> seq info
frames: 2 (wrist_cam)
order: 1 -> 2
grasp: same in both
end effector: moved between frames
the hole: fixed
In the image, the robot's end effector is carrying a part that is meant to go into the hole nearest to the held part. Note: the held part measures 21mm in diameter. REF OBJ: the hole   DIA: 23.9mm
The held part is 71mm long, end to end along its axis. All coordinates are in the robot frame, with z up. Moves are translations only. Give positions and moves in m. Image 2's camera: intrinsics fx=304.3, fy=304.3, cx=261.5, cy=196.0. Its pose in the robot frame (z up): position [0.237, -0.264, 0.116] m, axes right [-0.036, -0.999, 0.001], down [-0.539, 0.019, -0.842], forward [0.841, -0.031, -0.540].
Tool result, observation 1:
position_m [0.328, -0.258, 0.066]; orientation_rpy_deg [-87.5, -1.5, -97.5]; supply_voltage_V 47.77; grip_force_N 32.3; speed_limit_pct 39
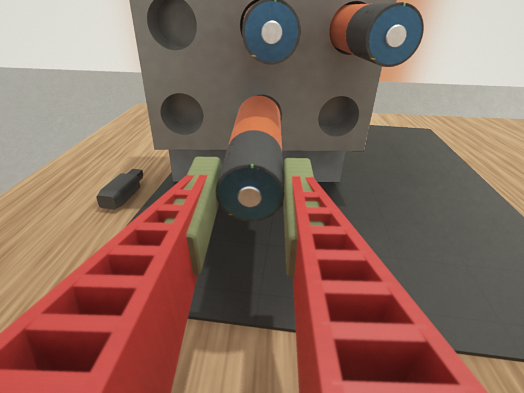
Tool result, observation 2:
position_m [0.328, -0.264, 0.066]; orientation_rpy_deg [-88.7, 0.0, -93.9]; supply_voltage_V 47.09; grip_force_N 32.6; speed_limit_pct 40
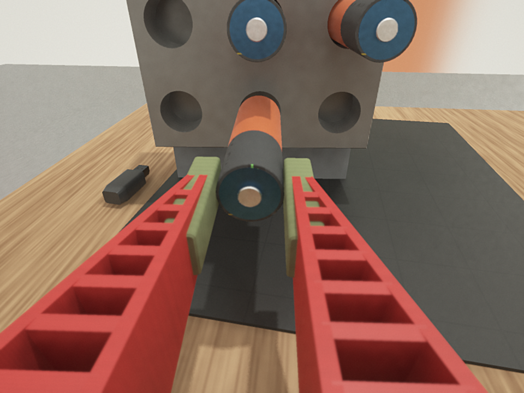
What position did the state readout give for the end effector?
[0.328, -0.264, 0.066]
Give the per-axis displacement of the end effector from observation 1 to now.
[0.000, -0.006, 0.000]
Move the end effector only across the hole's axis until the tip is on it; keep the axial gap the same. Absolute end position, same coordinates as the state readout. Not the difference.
[0.328, -0.264, 0.061]
